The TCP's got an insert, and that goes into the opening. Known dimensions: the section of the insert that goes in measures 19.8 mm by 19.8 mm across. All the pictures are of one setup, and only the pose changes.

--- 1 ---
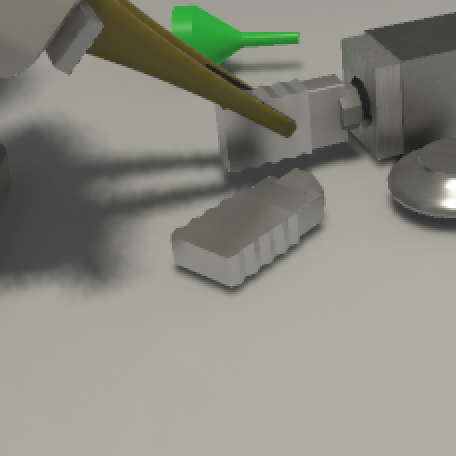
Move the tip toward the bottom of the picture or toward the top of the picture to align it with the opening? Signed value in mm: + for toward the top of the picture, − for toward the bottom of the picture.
0.0
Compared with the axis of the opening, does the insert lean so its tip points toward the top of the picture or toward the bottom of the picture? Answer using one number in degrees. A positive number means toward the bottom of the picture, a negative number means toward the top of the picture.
0

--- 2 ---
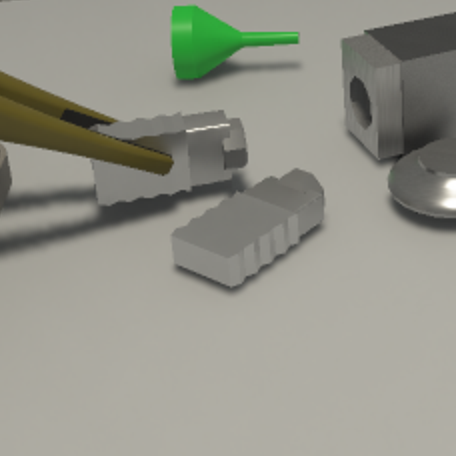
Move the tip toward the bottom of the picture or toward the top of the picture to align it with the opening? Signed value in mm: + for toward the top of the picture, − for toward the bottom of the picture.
4.9
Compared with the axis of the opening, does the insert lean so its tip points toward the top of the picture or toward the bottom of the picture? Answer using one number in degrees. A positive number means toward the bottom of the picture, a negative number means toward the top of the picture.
4

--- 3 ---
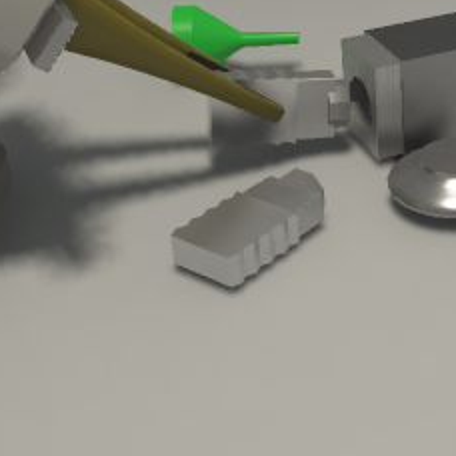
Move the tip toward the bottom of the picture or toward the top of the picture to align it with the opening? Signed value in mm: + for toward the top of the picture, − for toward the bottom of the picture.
-1.5
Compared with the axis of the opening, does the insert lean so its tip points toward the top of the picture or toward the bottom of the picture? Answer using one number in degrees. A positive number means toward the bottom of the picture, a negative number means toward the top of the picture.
10

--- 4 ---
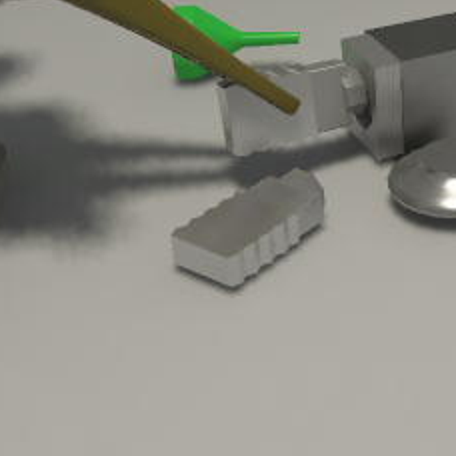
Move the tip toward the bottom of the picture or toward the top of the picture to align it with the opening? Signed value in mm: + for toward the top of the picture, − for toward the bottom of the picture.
-6.4
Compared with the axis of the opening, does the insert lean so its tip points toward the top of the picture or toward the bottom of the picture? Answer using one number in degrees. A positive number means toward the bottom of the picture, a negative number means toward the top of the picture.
0

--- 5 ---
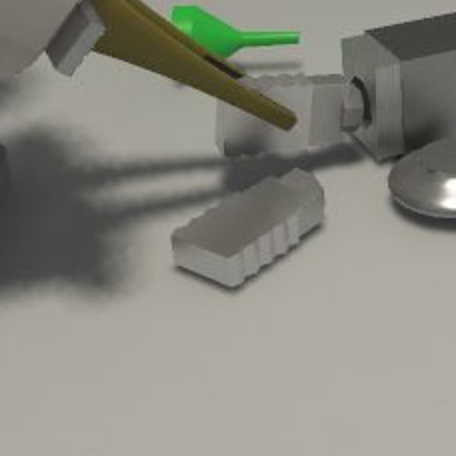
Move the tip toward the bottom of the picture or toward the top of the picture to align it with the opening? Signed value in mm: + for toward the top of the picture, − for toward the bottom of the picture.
1.2
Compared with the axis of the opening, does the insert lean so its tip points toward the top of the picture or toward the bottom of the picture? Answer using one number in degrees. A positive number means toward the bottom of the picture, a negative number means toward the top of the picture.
8

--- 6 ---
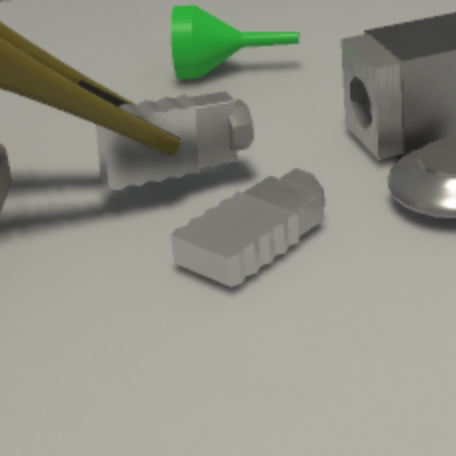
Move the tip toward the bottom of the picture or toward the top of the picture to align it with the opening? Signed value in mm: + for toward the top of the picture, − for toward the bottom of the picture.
-2.4
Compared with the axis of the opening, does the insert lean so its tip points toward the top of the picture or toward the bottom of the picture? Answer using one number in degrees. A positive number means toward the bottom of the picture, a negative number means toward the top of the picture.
2

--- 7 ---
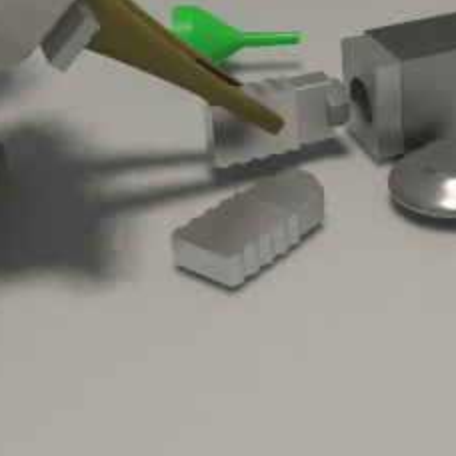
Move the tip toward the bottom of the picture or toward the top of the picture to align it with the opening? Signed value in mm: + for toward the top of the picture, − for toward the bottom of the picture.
-2.7
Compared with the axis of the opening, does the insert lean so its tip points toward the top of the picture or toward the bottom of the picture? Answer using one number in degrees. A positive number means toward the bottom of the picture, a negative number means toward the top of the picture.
0

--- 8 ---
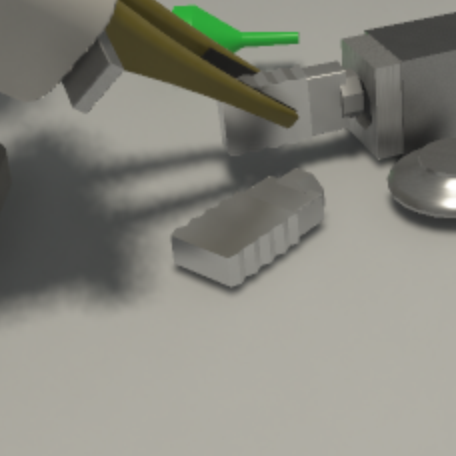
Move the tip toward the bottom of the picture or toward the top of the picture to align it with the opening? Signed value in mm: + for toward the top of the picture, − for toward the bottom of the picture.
-5.1
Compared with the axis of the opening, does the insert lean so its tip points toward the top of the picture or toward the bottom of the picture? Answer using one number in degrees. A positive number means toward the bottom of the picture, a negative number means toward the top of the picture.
1
